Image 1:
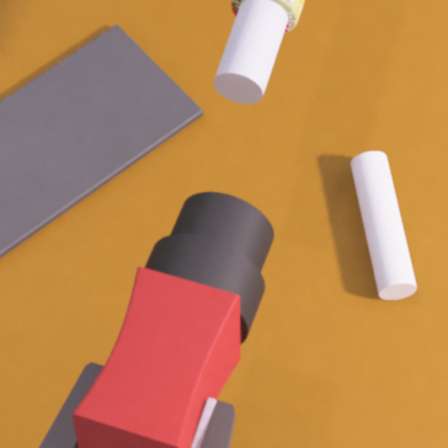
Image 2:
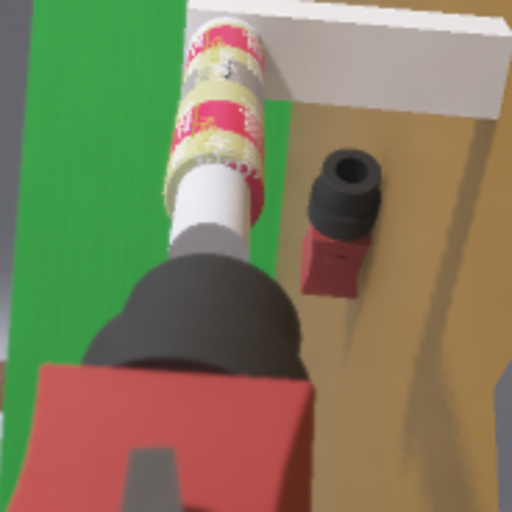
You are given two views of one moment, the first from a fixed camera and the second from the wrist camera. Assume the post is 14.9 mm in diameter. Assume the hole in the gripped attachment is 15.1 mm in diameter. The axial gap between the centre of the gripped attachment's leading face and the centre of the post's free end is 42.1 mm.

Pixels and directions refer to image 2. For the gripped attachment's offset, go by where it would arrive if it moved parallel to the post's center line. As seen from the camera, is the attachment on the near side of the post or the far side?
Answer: near

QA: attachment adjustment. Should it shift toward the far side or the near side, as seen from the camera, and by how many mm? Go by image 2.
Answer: Far side, 9.2 mm

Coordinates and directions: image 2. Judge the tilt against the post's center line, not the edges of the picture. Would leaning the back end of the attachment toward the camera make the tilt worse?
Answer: No

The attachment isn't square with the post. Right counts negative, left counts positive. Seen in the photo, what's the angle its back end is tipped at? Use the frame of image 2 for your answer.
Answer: 5.3°
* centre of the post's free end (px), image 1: [238, 88]
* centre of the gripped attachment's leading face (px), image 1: [228, 221]
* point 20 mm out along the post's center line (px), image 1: [218, 145]
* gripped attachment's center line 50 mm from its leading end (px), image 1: [165, 373]
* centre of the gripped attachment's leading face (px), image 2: [211, 331]
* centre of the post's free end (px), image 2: [208, 259]
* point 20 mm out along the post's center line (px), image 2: [203, 312]
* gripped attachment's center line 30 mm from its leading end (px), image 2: [179, 457]
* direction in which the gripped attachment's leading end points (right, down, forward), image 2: [0.15, -0.48, 0.87]
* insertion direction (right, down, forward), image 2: [0.06, -0.44, 0.90]
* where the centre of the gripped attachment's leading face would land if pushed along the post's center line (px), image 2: [220, 214]
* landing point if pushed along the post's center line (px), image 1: [268, 99]

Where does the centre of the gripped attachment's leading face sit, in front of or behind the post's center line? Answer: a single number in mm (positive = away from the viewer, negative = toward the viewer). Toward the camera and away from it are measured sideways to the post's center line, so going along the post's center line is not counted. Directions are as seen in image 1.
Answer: 0.3
